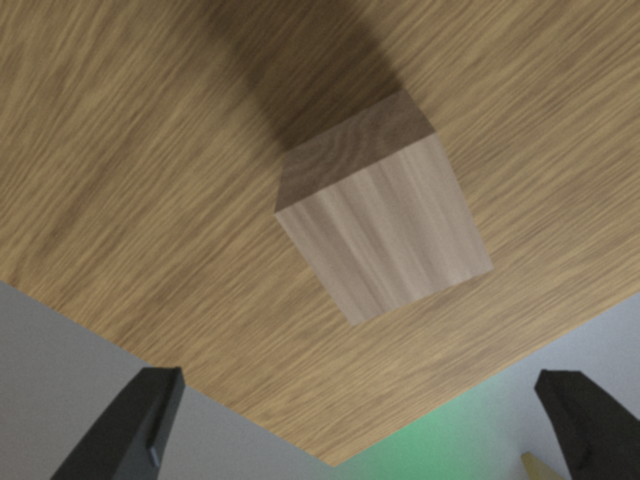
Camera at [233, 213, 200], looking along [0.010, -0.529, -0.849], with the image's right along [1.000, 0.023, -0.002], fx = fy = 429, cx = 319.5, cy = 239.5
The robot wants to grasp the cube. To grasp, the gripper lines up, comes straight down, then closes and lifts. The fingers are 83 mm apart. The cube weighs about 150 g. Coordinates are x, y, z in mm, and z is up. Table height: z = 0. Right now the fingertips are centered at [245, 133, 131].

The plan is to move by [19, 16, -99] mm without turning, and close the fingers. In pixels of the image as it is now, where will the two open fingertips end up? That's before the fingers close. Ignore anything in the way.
[290, 157] and [492, 159]

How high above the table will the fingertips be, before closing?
32 mm

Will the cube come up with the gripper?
No.
